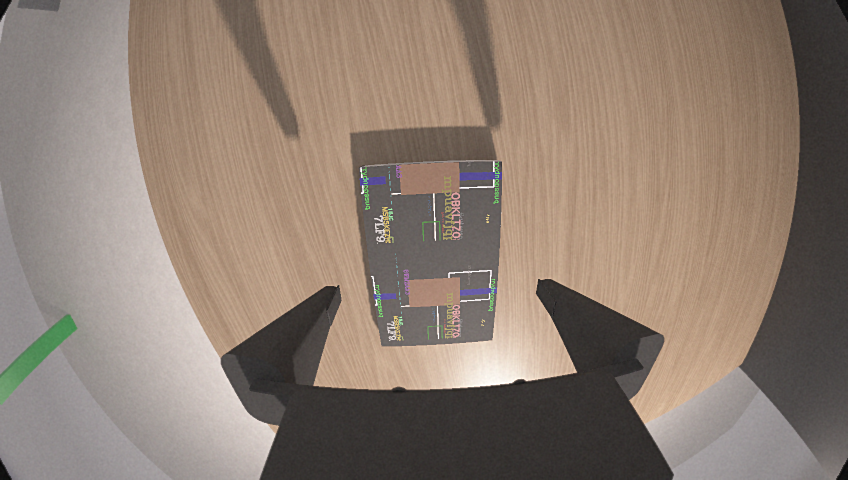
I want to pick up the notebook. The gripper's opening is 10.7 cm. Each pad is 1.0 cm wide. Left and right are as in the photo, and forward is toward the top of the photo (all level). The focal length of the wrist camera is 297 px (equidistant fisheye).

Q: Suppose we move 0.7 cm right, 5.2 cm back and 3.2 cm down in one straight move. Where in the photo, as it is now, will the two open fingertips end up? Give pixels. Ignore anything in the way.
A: [370, 332] and [518, 326]

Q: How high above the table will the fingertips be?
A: 1.4 cm

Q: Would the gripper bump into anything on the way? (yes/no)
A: no

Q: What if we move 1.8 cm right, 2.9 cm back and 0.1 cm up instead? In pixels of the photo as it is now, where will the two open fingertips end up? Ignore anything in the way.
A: [377, 336] and [555, 326]

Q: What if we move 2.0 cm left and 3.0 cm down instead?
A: [321, 268] and [490, 264]

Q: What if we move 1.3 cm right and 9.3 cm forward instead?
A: [353, 108] and [578, 114]

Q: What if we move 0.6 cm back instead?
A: [341, 301] and [535, 294]
